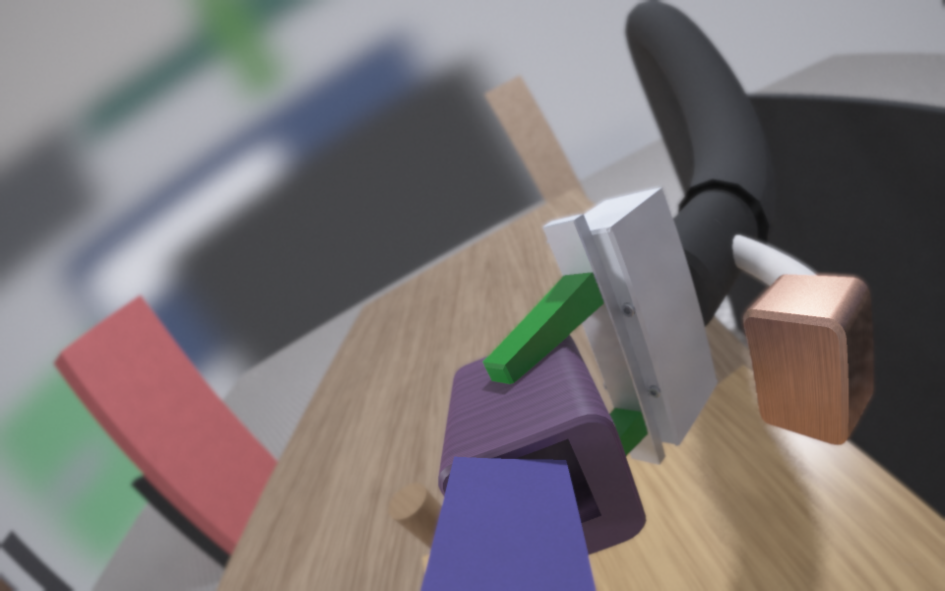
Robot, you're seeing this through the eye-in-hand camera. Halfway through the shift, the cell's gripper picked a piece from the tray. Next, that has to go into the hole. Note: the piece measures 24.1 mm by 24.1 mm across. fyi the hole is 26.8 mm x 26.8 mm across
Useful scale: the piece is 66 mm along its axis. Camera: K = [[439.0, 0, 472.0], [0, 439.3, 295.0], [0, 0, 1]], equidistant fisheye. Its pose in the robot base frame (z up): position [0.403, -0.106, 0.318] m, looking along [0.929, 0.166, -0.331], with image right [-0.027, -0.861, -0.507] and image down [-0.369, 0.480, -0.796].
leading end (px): (507, 504)
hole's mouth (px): (532, 500)
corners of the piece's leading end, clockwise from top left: (454, 456), (566, 459), (555, 544), (454, 541)
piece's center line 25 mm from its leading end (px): (506, 580)
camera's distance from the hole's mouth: 10.6 cm
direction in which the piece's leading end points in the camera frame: [0.08, -0.13, 0.99]
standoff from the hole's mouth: 0.0029 m
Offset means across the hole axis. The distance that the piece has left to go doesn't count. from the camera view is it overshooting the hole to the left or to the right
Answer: to the left
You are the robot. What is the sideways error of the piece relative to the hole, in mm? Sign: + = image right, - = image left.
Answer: -5.7 mm
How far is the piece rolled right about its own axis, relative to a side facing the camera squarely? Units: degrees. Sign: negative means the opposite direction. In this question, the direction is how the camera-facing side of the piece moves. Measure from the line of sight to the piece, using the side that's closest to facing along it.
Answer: 2
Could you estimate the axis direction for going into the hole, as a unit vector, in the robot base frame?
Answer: [0.99, 0.00, -0.11]
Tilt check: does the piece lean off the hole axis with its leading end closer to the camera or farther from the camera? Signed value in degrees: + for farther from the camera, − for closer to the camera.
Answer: 9
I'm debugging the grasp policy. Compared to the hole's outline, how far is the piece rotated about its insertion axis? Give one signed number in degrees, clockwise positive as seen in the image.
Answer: 25°
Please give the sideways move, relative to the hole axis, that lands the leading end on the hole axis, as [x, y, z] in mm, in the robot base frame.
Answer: [-0.5, -4.3, -4.2]
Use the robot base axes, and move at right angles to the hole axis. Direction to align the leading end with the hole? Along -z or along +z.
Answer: -z
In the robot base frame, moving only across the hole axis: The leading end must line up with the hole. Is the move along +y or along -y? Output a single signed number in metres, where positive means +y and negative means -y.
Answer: -0.0043
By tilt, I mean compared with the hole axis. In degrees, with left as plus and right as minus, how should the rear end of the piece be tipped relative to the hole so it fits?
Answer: -2°
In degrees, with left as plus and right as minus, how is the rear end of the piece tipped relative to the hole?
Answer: +2°
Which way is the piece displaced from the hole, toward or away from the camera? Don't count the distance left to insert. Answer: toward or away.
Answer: toward
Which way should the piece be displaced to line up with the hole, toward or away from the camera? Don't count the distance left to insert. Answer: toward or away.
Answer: away
